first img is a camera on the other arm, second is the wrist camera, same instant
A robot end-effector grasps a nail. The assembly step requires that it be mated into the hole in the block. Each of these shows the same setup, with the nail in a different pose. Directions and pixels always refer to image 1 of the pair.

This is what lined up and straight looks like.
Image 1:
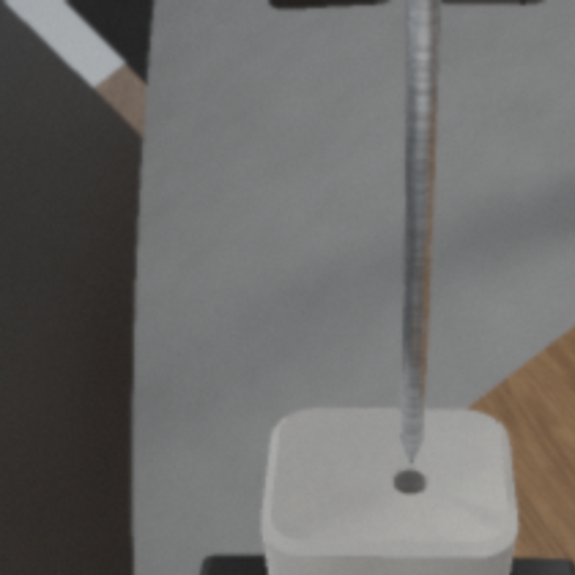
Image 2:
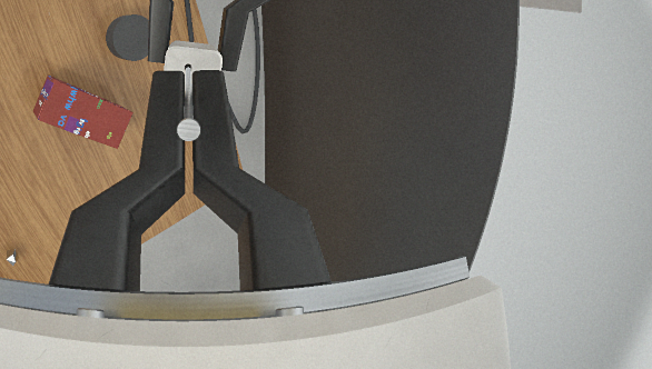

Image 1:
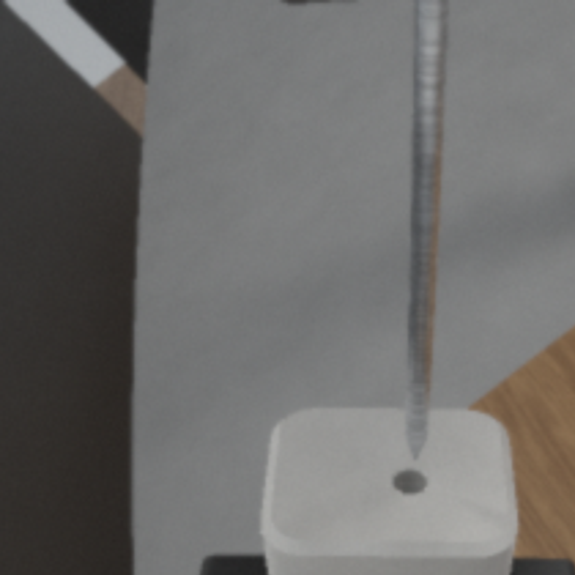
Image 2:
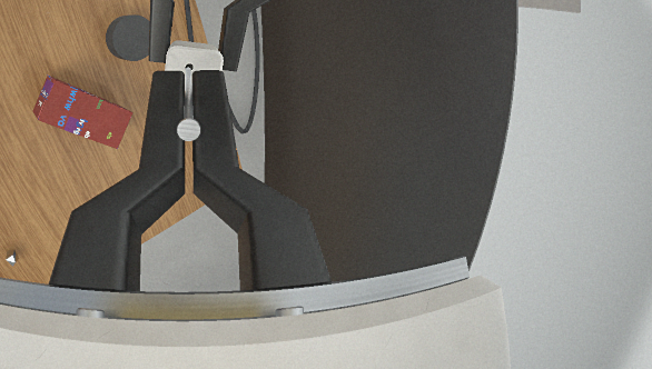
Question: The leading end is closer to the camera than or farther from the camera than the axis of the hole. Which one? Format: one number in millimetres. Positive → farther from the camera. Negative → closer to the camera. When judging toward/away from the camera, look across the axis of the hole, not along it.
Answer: 0
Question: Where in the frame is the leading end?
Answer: (415, 459)

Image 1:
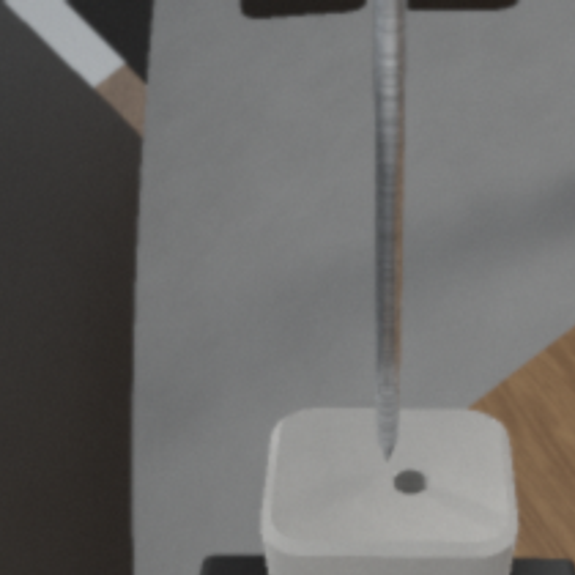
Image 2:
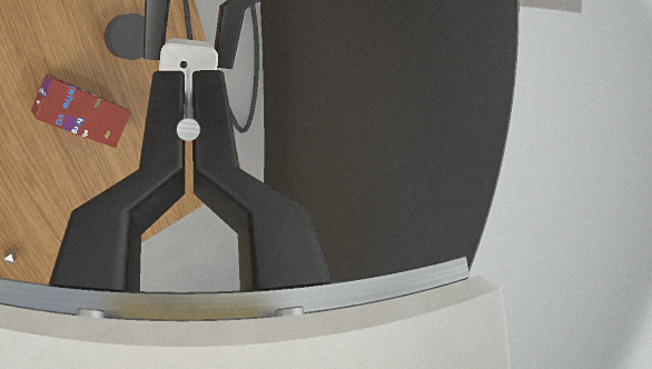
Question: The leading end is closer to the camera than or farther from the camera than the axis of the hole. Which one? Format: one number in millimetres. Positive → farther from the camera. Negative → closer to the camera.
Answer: 1
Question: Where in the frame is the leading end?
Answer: (387, 459)
